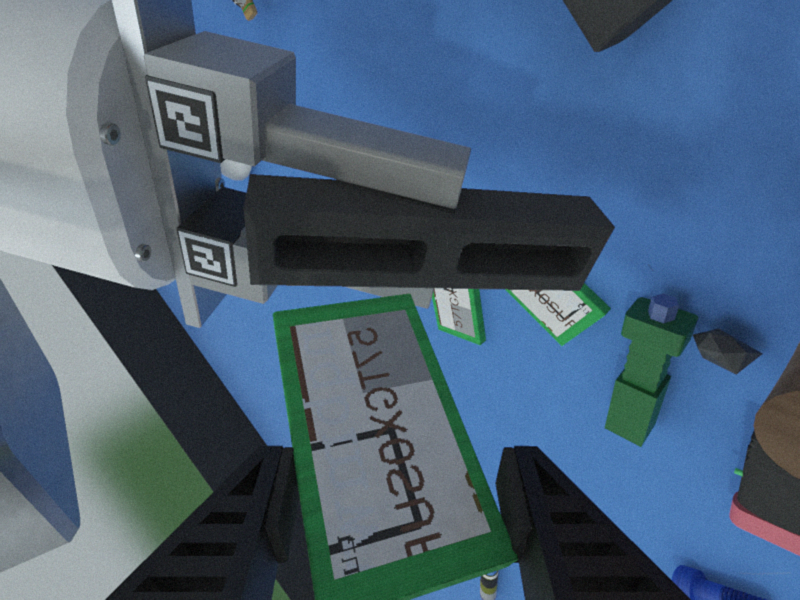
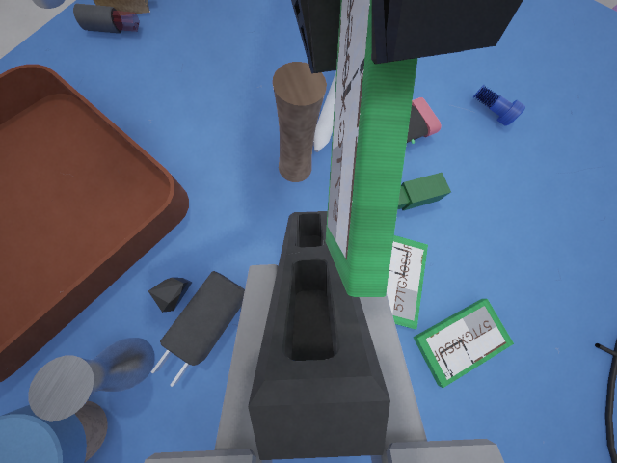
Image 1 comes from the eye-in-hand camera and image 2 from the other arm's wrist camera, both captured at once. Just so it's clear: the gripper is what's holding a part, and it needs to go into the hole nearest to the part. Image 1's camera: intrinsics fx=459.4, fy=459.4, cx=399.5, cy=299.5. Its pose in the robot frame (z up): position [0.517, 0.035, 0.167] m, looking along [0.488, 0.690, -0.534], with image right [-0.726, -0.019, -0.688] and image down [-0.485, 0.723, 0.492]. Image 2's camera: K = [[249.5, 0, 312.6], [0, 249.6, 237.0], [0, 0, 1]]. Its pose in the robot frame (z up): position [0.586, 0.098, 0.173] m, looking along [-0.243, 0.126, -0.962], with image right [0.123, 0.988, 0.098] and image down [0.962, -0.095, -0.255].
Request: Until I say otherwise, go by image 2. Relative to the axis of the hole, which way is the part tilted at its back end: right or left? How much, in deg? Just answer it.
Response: right, 4°
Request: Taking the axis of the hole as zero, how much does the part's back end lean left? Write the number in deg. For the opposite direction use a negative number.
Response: -4
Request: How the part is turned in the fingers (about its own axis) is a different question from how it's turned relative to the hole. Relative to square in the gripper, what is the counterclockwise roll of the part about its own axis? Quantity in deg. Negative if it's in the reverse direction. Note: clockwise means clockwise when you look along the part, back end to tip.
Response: -8
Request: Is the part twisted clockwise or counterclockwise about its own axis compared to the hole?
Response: counterclockwise
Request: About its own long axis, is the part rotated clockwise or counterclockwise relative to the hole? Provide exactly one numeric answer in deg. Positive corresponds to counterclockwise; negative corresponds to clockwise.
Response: +3
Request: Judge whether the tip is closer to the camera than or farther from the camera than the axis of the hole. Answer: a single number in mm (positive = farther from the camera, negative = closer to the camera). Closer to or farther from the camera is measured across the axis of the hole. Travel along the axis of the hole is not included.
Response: -1
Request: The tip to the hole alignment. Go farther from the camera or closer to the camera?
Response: farther
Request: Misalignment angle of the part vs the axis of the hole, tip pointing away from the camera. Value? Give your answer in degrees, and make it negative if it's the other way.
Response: -9
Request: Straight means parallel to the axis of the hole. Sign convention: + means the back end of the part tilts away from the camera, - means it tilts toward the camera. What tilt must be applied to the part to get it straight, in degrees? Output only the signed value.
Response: -9
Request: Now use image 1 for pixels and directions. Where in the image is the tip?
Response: [344, 310]
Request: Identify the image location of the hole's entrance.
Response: [352, 255]
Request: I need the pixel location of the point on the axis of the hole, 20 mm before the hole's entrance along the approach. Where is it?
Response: [359, 313]
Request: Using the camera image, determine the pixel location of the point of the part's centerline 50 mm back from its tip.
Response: [405, 529]
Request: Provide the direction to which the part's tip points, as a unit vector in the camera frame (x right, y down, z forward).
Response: [-0.28, -0.74, 0.61]
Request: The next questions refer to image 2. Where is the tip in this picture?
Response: [347, 261]
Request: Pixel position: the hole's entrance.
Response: [310, 295]
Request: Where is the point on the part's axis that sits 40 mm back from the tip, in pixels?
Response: [365, 53]
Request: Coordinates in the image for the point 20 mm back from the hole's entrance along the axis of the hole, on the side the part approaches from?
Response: [306, 218]
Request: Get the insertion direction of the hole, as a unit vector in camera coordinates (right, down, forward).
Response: [0.04, 0.91, 0.40]
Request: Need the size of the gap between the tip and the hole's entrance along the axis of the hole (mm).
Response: 10 mm
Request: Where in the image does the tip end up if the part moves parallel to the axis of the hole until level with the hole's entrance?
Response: [346, 298]
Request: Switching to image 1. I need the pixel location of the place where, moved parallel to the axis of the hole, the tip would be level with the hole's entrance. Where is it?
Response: [341, 282]
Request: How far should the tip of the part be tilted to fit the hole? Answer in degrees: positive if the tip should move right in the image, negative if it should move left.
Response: +8°
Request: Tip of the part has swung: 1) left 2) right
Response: 1
